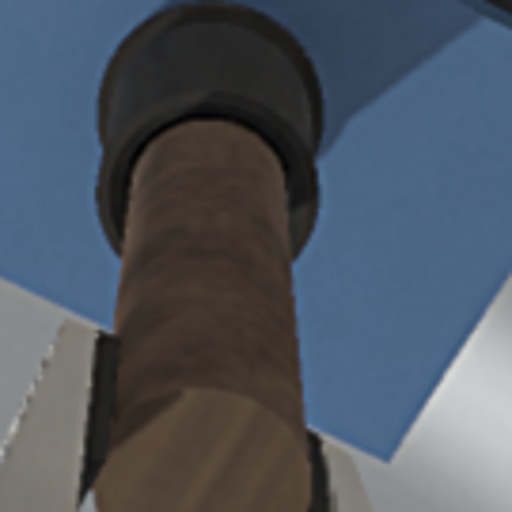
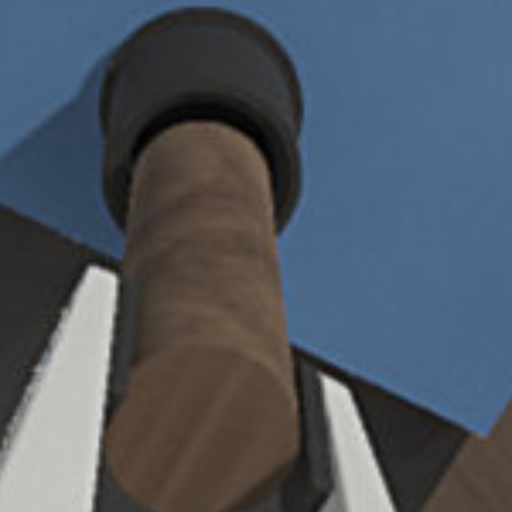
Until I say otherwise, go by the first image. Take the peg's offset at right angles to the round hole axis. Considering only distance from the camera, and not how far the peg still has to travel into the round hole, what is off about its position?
It is too close to the camera

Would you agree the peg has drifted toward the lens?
Yes
